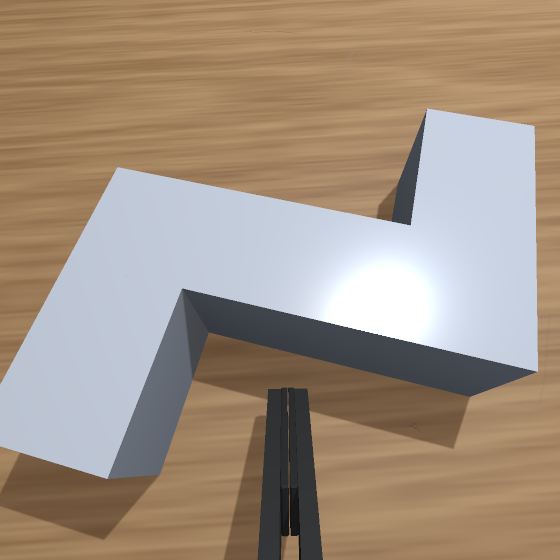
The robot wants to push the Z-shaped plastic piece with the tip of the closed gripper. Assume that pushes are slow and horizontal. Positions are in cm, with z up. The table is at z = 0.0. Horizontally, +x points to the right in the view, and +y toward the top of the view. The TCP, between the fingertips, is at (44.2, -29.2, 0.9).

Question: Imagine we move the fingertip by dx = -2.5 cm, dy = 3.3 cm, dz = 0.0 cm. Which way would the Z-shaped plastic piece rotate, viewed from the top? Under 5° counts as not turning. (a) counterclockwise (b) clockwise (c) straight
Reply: b
